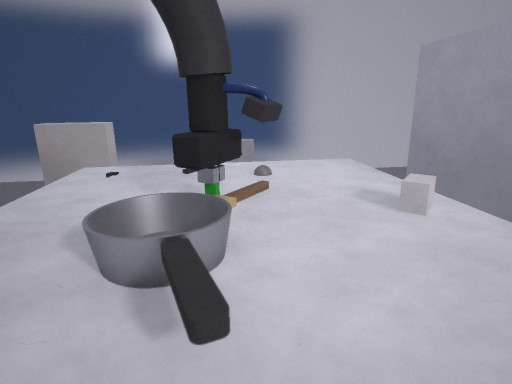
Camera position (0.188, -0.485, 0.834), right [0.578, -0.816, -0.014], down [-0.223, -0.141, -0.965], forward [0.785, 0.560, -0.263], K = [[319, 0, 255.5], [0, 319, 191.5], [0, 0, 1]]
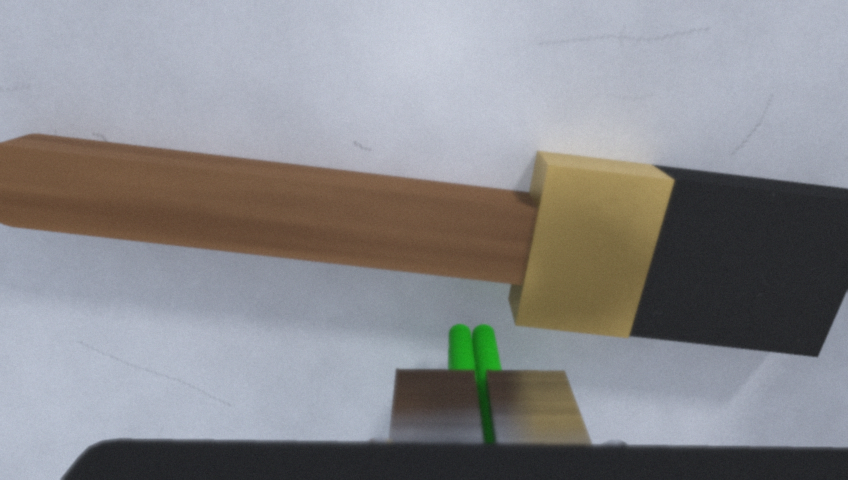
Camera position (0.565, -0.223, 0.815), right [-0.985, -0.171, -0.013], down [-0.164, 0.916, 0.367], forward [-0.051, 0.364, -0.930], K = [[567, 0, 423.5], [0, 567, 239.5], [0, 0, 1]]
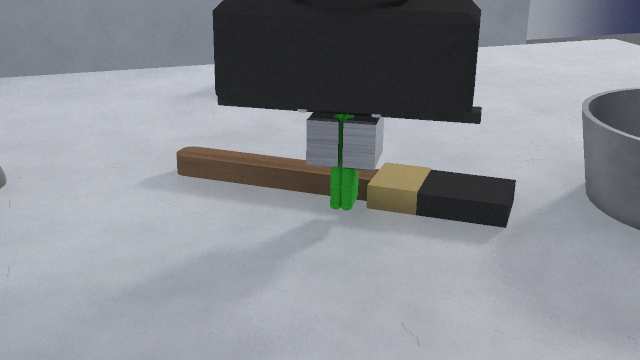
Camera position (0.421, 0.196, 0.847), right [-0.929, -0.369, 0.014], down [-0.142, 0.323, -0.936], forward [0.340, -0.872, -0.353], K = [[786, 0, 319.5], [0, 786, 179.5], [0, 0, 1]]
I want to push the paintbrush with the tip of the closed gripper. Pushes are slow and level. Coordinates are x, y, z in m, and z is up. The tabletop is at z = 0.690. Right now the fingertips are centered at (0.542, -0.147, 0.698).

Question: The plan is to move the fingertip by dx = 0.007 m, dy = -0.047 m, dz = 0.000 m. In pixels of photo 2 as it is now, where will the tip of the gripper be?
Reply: (482, 173)

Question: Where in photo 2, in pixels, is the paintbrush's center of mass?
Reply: (493, 234)

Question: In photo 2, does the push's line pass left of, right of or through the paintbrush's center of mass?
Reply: Left of it

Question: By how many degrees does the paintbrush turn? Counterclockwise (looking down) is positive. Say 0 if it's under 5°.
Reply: -12

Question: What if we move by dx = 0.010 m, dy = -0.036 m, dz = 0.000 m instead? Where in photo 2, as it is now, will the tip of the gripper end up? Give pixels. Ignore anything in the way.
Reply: (457, 220)

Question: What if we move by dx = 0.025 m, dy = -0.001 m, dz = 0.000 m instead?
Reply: (367, 344)

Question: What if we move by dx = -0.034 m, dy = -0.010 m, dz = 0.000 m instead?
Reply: (619, 351)

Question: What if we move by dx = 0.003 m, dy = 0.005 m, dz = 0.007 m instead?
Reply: (456, 396)
